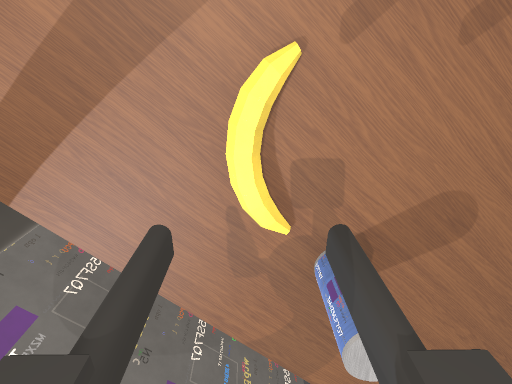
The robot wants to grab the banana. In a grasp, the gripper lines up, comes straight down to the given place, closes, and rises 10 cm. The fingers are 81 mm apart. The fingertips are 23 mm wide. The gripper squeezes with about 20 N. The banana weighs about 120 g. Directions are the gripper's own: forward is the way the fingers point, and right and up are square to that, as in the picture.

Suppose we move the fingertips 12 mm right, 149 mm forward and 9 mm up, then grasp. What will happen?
It's held firmly, and lifts cleanly.

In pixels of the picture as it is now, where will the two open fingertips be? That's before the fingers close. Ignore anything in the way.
[221, 151] and [301, 152]
